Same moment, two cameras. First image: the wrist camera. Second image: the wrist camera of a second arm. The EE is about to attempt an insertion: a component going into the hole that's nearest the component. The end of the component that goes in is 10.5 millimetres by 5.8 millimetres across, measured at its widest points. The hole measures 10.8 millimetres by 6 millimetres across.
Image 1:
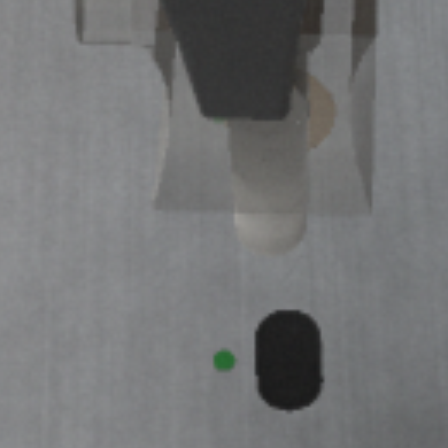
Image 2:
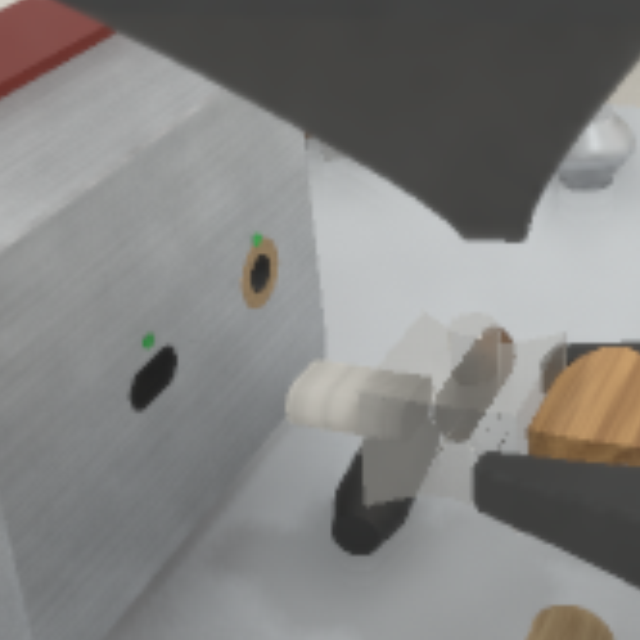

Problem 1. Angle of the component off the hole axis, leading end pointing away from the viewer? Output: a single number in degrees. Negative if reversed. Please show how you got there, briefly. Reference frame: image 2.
If it were straight, the component would be seen about 64° from end-on
It's seen about 65° from end-on
Its rear end leans 65 - 64 = 1° away from the viewer, so its leading end points toward the viewer
Final answer: -1
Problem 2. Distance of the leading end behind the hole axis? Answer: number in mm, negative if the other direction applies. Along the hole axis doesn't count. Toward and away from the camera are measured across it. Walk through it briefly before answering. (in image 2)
Image 2: leading end at [304, 391], hole at [154, 378]
Image 1: leading end at [272, 206], hole at [288, 359]
Let g be the gap along the axis, d the offset away from image 2's camera, and s the offset downward in image 2
s ≈ -1.7 mm
In image 2 it looks 18.5 mm out along the axis: 0.85 g + 0.52 d = 18.5
In image 1 it looks -0.9 mm across the axis (right is positive): 0.63 d + 0.78 s = -0.9
Solving: g = 21.4 mm, d = 0.7 mm
Final answer: 0.7
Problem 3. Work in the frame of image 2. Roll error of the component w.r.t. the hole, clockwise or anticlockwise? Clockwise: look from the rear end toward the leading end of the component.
Clockwise
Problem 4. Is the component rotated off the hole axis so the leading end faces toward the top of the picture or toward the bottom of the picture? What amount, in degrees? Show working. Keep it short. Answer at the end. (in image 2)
Leading end at [304, 391]
30 mm back along its center line: [526, 426]
If it were straight, that would be at [525, 429]
The difference has a component of 2.7 px toward the top of the picture
At about 8.39 px/mm, that's 2.7 / 8.39 = 0.3 mm
Its rear end leans asin(0.3 / 30) = 1° that way, so its leading end points toward the bottom of the picture
Final answer: Down, 1°
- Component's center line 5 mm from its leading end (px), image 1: [270, 167]
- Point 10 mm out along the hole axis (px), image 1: [286, 298]
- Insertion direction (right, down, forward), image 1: [-0.01, 0.47, 0.88]
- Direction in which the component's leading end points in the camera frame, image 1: [-0.01, 0.49, 0.87]
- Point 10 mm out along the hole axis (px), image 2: [221, 390]
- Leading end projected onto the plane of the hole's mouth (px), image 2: [159, 366]
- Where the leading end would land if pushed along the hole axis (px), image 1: [278, 345]
